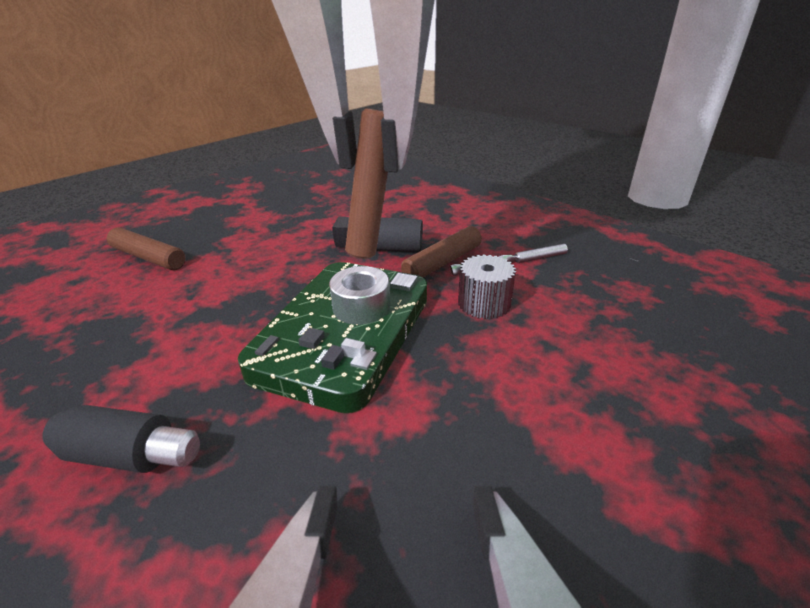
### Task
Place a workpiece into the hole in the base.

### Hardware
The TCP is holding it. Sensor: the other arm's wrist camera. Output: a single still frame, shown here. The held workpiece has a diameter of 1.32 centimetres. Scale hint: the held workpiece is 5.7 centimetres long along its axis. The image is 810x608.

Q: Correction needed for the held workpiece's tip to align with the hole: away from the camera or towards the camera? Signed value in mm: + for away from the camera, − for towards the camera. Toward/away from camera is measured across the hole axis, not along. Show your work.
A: Tip at (360, 254), hole at (359, 280)
Gap along the axis ≈ 11.1 mm
Pushed straight in, it lands at (362, 276)
Its miss has a component of 4.1 px away from the camera
Scale that way ≈ 1.19 px/mm
Offset = 4.1 / 1.19 = 3.4 mm
Final answer: -3.4
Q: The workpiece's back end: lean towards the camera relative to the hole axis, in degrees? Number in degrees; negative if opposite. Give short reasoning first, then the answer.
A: If it were straight, the workpiece would be seen about 62° from end-on
It's seen about 71° from end-on
Its back end leans 71 - 62 = 9° away from the camera, so its tip points towards the camera
Final answer: -9
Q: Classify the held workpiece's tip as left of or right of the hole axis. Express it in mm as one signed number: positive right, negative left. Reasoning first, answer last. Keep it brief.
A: Tip at (360, 254), hole at (359, 280)
Gap along the axis ≈ 11.1 mm
Pushed straight in, it lands at (362, 276)
Its miss has a component of 3.2 px right
Scale that way ≈ 2.28 px/mm
Offset = 3.2 / 2.28 = 1.4 mm
Final answer: 1.4
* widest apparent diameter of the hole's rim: 33 px
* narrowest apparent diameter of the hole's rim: 17 px
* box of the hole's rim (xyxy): [343, 272, 375, 289]
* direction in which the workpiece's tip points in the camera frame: [-0.17, 0.90, 0.41]
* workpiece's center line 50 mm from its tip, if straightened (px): (350, 133)
